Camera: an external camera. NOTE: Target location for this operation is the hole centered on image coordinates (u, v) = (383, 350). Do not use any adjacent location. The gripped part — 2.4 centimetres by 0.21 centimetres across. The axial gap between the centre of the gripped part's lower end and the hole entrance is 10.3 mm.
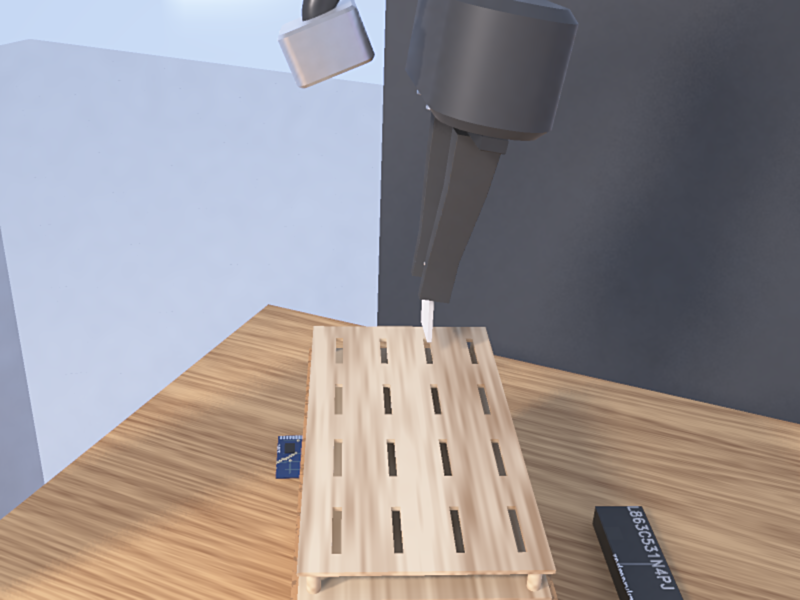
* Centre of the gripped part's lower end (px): (426, 331)
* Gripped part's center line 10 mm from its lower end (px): (427, 313)
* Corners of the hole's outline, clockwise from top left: (379, 338), (386, 338), (388, 363), (381, 363)
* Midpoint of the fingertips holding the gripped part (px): (429, 287)
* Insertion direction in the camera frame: [-0.03, 0.90, 0.44]
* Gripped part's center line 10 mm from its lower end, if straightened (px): (427, 313)
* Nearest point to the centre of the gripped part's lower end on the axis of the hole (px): (384, 332)
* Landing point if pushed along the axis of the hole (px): (425, 349)

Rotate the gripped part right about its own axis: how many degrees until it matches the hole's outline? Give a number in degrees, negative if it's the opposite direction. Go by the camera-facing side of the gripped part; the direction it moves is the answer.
-2

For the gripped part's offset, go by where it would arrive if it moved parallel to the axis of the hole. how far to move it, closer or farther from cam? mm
closer, 2.5 mm

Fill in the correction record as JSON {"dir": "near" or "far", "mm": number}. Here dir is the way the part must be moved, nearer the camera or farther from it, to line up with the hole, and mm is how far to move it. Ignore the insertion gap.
{"dir": "near", "mm": 2.5}

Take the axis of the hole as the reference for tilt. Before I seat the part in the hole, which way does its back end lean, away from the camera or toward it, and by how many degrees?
Away from the camera, by 3 degrees.

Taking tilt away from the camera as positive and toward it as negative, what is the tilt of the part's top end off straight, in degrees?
+3°

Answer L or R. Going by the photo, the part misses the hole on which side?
R

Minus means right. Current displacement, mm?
-20.5 mm
